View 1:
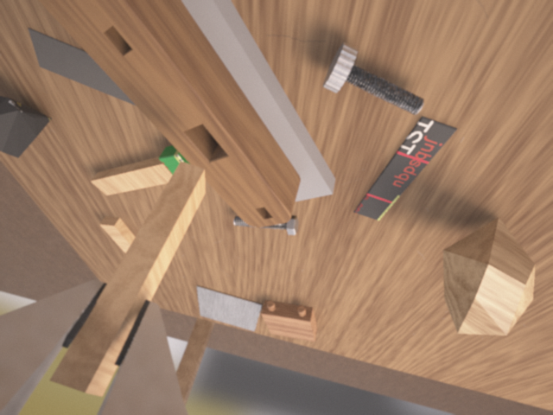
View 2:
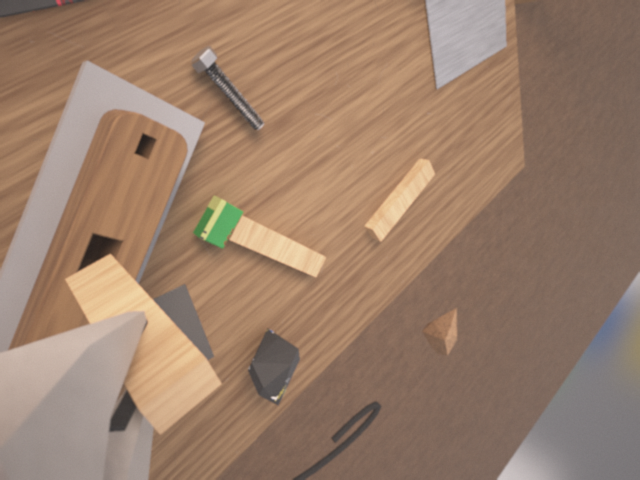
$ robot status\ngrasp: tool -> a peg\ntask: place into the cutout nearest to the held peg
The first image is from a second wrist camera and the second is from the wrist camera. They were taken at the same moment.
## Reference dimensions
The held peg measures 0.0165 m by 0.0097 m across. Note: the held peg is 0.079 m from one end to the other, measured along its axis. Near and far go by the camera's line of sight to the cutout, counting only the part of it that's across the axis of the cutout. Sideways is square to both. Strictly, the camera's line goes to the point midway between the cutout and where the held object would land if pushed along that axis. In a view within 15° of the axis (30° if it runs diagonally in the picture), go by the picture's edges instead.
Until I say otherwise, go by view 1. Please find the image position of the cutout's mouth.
[205, 144]

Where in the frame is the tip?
[193, 177]

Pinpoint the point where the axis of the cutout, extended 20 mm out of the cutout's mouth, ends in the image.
[188, 175]

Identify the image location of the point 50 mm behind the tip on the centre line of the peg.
[130, 292]

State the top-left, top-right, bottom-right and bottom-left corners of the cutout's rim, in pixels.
[182, 132], [202, 124], [227, 155], [208, 162]

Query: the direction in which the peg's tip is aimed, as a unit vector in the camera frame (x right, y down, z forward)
[0.27, -0.79, 0.55]

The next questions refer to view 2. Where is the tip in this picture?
[95, 276]

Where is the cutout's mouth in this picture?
[100, 258]

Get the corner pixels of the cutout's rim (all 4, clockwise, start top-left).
[93, 233], [123, 241], [107, 281], [76, 275]

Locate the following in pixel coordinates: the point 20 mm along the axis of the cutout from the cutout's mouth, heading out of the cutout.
[109, 275]

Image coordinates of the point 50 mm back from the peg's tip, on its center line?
[141, 338]

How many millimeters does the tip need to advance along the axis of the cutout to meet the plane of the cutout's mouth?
24 mm

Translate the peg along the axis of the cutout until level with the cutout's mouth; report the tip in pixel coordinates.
[86, 255]

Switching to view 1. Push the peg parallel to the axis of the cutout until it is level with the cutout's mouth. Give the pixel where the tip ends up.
[213, 140]

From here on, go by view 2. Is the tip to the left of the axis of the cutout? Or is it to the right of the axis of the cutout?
left

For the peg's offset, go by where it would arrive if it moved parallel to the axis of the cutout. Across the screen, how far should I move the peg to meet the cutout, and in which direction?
4 mm to the right

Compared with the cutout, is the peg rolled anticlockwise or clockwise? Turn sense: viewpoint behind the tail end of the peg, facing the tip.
clockwise

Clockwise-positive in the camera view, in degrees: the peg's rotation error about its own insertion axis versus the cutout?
42°

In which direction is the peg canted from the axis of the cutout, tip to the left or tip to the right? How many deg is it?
left, 4°

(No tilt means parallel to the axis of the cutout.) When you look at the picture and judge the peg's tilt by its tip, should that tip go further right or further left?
The tip should go further right.

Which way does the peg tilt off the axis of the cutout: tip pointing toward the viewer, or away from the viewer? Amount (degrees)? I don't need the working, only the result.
toward, 1°

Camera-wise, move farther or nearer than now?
Farther

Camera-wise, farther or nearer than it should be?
Nearer

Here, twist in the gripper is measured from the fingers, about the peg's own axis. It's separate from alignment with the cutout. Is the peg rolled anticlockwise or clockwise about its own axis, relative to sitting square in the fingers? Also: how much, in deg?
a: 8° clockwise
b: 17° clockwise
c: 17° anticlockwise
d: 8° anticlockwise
c

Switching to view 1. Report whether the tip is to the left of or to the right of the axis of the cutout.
right

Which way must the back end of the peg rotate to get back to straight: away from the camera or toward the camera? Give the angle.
Toward the camera, 4°

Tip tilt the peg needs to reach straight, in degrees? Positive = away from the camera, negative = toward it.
+4°
